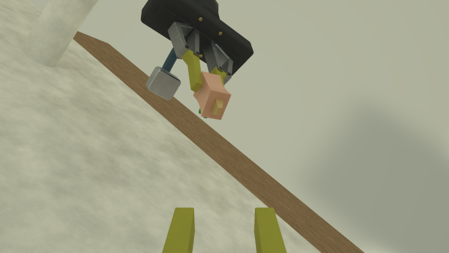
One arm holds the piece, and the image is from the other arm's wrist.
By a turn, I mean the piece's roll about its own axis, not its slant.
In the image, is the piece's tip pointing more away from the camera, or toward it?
toward

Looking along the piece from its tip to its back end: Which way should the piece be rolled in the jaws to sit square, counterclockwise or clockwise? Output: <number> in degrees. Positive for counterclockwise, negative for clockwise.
-18

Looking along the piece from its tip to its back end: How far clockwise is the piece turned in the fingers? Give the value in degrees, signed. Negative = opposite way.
-18

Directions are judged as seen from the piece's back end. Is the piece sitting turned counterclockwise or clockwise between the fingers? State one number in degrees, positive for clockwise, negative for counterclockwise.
18
